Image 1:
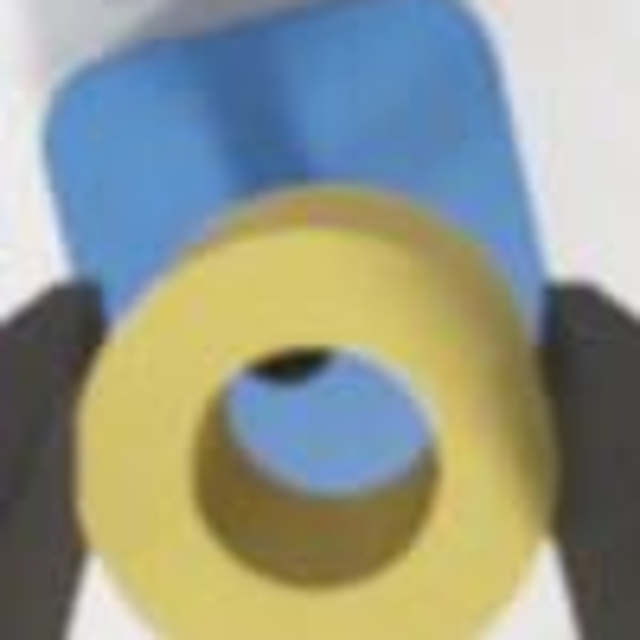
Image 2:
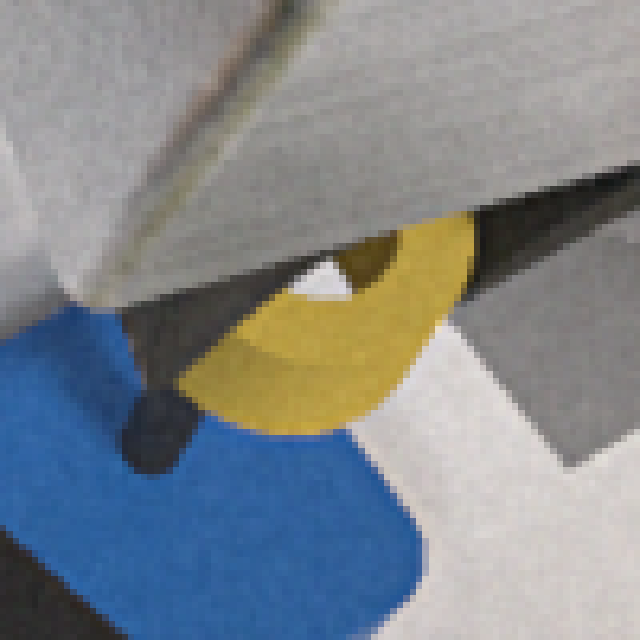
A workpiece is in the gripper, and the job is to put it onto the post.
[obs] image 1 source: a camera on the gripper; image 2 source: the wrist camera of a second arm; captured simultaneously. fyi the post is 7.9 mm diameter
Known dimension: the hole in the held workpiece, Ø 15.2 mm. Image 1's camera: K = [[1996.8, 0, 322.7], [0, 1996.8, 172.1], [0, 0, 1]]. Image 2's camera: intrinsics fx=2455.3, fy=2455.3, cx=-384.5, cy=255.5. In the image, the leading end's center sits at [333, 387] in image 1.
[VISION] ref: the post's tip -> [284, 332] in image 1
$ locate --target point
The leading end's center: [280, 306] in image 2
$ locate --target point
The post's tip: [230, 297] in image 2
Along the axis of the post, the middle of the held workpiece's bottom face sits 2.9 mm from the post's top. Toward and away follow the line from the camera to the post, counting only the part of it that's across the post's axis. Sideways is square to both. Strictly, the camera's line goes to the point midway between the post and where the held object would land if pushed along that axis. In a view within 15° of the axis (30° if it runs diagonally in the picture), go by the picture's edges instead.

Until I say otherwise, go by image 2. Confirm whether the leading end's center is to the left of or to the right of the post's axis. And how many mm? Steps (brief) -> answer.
Leading end at [280, 306], post at [230, 297]
Gap along the axis ≈ 2.9 mm
Pushed straight on, it lands at [273, 317]
Its miss has a component of 46.7 px to the right
Scale that way ≈ 9.66 px/mm
Offset = 46.7 / 9.66 = 4.8 mm
Answer: 4.8 mm right
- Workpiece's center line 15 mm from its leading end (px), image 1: [320, 442]
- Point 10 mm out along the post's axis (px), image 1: [281, 361]
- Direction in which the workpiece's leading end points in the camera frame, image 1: [0.06, -0.12, 0.99]
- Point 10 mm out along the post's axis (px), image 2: [252, 258]
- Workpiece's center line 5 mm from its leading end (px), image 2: [289, 288]
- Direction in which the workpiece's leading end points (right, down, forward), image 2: [0.06, 0.39, 0.92]
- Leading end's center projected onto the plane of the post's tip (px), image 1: [332, 379]

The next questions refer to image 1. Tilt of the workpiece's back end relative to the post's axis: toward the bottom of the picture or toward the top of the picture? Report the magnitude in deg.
1° down

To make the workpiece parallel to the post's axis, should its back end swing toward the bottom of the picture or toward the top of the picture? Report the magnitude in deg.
1° up
